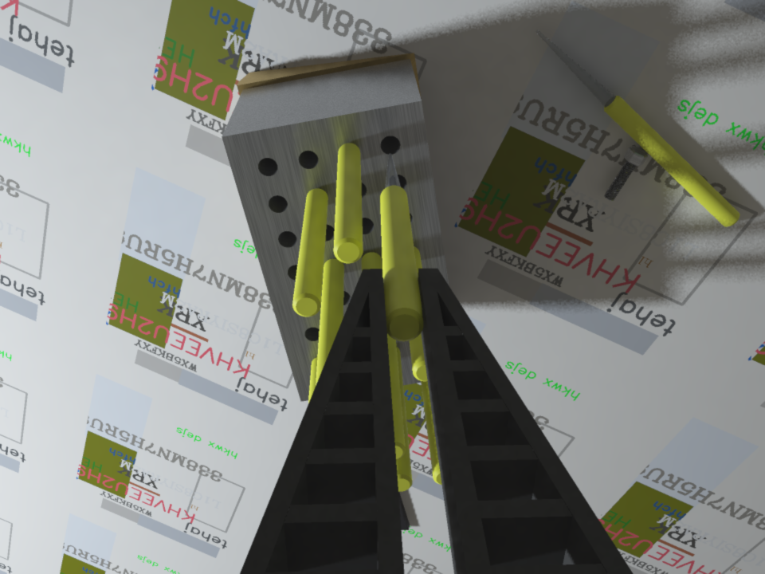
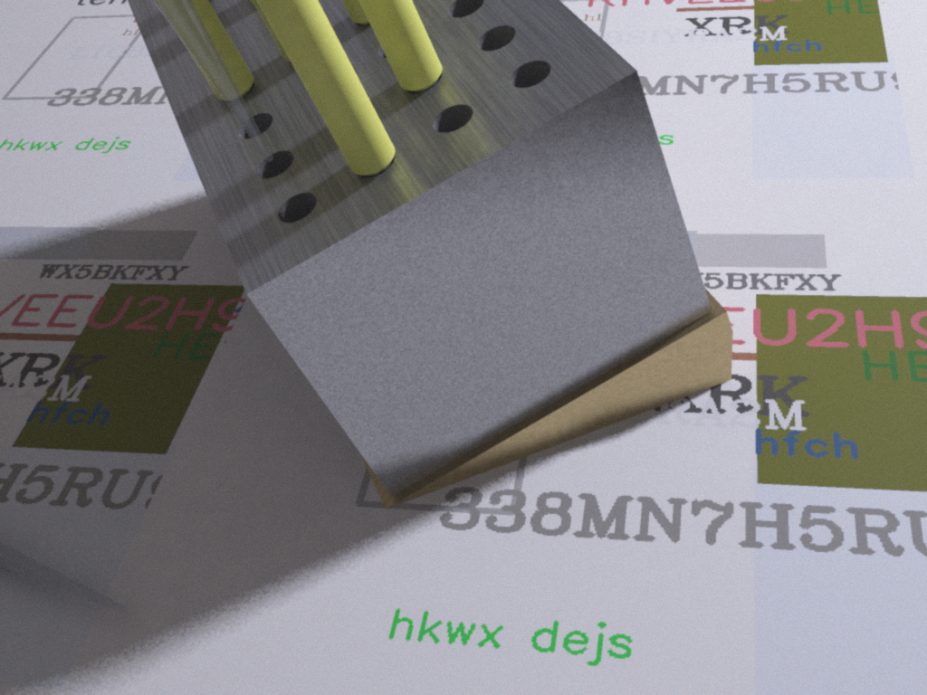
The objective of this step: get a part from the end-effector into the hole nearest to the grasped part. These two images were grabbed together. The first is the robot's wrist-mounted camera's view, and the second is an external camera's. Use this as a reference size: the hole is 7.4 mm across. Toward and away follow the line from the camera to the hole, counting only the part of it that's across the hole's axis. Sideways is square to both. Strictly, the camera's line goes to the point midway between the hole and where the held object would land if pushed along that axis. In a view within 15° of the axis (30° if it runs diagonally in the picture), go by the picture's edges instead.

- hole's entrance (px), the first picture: (390, 145)
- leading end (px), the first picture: (390, 155)
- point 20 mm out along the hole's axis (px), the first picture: (392, 165)
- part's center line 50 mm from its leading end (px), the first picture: (394, 205)
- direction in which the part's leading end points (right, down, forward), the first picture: [-0.02, -0.45, 0.89]
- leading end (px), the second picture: (270, 159)
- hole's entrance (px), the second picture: (297, 207)
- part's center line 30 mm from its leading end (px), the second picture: (180, 13)
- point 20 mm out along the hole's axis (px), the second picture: (241, 118)
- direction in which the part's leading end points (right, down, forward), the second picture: [0.32, 0.60, 0.74]
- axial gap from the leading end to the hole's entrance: 11.3 mm
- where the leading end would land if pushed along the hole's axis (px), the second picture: (300, 208)
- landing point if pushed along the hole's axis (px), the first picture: (388, 143)
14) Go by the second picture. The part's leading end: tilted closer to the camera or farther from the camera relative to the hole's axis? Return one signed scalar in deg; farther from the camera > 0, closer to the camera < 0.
+4
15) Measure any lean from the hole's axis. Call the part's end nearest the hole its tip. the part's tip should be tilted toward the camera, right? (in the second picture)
yes
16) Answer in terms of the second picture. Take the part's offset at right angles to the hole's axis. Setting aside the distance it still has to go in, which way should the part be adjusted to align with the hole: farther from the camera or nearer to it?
Farther
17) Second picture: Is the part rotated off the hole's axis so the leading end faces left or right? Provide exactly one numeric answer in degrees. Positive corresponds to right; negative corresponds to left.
0
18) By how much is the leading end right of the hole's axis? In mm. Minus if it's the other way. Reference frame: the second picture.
+0.4
